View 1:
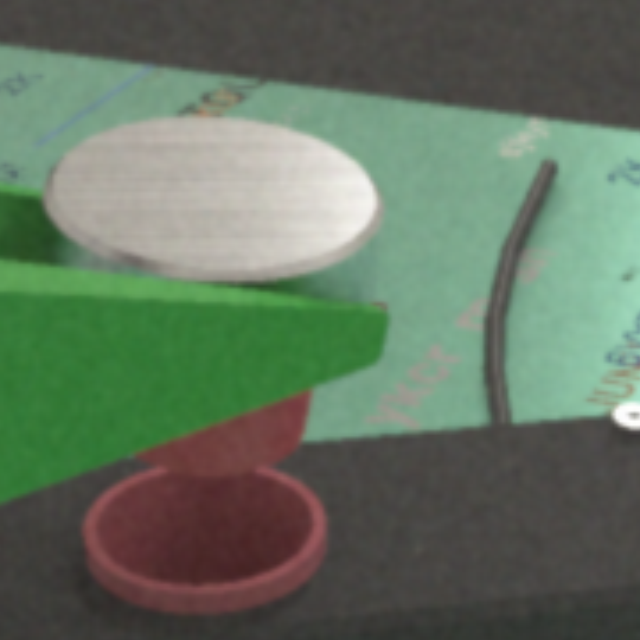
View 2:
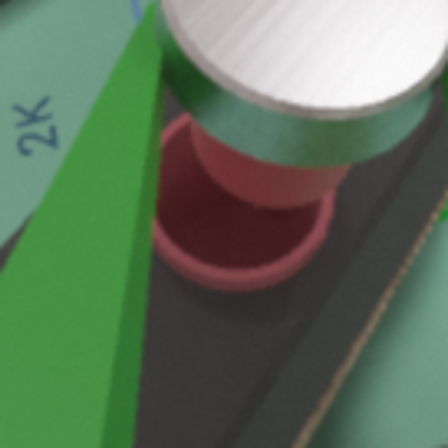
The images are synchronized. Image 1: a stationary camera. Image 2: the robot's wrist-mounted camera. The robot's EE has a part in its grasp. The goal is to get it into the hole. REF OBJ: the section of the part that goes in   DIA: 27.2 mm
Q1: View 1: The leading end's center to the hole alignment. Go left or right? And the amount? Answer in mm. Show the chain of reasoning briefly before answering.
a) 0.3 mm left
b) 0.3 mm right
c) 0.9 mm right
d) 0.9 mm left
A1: Leading end at (208, 418), hole at (205, 523)
Gap along the axis ≈ 18.8 mm
Pushed straight in, it lands at (214, 546)
Its miss has a component of 7.5 px right
Scale that way ≈ 7.92 px/mm
Offset = 7.5 / 7.92 = 0.9 mm
=> d
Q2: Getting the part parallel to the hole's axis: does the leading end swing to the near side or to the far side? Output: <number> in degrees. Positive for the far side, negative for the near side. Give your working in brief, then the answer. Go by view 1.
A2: Leading end at (208, 418)
30 mm back along its center line: (215, 200)
If it were straight, that would be at (197, 192)
The difference has a component of 7.1 px to the near side
At about 3.69 px/mm, that's 7.1 / 3.69 = 1.9 mm
Its back end leans asin(1.9 / 30) = 4° that way, so its leading end points to the far side
=> -4
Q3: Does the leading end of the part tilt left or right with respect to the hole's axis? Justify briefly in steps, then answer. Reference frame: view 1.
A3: Leading end at (208, 418)
30 mm back along its center line: (215, 200)
If it were straight, that would be at (197, 192)
The difference has a component of 18.1 px right
At about 8.88 px/mm, that's 18.1 / 8.88 = 2.0 mm
Its back end leans asin(2.0 / 30) = 4° that way, so its leading end points left
=> left
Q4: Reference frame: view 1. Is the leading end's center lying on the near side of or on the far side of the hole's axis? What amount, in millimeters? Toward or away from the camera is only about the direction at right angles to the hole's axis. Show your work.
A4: View 1: leading end at (208, 418), hole at (205, 523)
View 2: leading end at (273, 130), hole at (237, 183)
Let g be the gap along the axis, d the offset away from view 1's camera, and s the offset to the right in view 1
s ≈ 1.0 mm
In view 1 it looks 12.7 mm out along the axis: 0.83 g + 0.55 d = 12.7
In view 2 it looks 4.8 mm across the axis (right is positive): -0.79 d + 0.61 s = 4.8
Solving: g = 18.8 mm, d = -5.3 mm
=> near side, 5.3 mm
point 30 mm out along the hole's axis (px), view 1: (195, 317)
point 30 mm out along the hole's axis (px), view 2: (244, 66)
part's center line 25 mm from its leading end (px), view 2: (301, 17)
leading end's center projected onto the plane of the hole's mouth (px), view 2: (266, 200)
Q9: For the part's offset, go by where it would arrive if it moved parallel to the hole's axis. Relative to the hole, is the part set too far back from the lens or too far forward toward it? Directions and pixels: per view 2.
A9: Too far forward toward the lens, 2.4 mm.
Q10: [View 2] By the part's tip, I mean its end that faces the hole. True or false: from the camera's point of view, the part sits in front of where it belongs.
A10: True
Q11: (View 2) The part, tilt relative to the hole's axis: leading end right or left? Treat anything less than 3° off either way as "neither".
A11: left
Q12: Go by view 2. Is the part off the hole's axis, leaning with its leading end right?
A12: no
